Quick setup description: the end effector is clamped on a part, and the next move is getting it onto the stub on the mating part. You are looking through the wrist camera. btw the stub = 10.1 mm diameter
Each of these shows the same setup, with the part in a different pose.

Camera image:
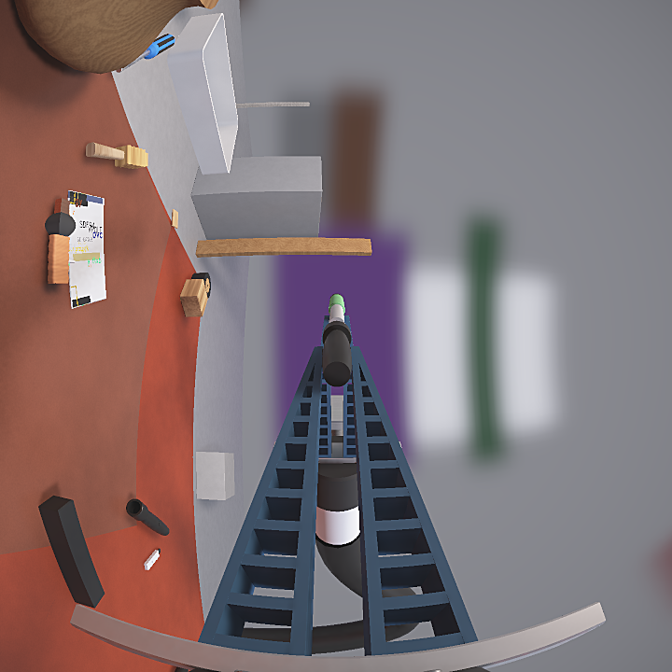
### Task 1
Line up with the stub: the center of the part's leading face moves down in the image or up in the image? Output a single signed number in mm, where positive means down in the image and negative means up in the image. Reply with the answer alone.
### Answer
0.0
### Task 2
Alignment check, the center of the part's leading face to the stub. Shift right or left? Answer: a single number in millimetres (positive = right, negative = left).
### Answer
0.0
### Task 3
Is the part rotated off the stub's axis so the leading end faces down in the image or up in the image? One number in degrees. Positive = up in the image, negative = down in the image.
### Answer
0
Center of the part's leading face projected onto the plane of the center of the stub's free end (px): [336, 325]

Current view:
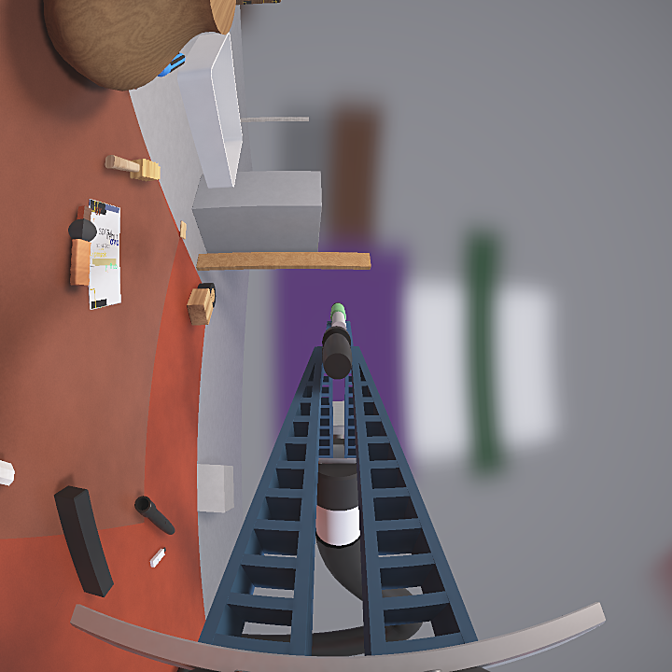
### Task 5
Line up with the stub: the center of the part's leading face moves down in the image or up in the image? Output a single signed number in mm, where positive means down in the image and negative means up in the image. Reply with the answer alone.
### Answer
0.8
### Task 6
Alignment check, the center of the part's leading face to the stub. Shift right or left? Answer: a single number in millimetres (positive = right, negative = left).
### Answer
1.9
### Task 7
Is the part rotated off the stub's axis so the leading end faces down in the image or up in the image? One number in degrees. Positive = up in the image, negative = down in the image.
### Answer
-3
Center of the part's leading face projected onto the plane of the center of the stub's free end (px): [336, 327]

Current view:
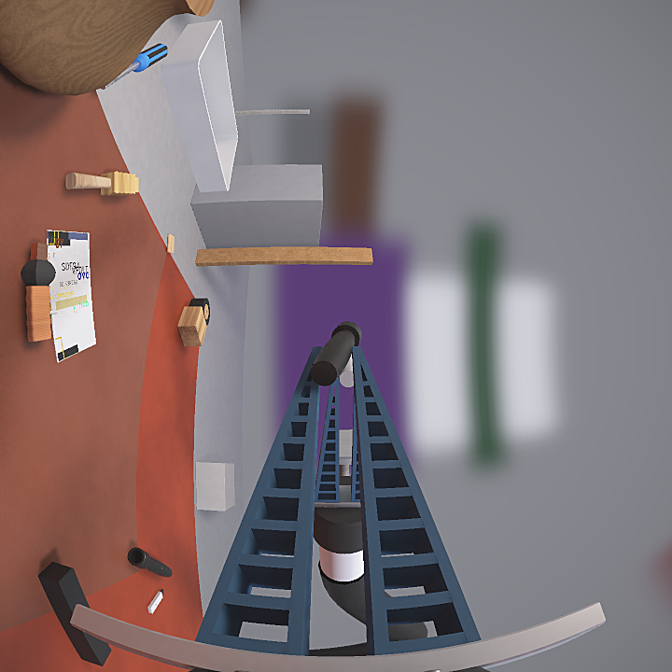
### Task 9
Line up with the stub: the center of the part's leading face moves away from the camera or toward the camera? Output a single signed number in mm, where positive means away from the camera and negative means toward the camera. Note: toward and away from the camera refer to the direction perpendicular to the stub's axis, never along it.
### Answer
26.1
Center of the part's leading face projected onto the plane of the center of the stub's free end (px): [348, 333]
